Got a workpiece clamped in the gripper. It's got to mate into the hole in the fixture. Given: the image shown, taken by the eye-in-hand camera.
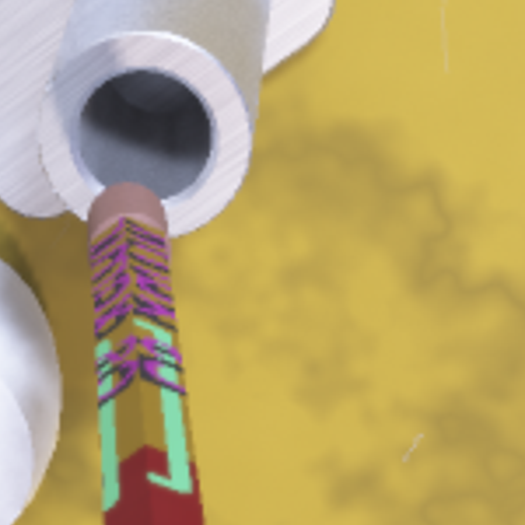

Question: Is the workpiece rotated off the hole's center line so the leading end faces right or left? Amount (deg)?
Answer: left, 5°
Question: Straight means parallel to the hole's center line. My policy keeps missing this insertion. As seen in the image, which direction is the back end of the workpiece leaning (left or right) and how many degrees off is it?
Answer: Right, 5 degrees
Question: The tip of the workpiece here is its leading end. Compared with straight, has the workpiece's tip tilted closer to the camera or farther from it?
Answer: Farther from the camera.
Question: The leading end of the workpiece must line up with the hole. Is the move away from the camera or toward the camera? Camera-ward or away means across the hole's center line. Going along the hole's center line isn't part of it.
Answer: toward
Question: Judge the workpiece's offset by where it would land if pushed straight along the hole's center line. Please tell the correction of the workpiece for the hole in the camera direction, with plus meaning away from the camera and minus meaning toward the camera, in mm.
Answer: -5 mm
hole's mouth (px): [143, 140]
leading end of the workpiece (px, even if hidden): [126, 220]
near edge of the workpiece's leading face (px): [133, 188]
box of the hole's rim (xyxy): [76, 73, 211, 204]
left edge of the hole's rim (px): [77, 124]
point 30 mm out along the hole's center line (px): [121, 237]
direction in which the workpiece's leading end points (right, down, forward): [-0.02, -0.53, 0.85]
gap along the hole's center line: 14 mm
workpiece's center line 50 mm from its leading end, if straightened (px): [83, 411]
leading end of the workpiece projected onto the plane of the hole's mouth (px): [136, 177]
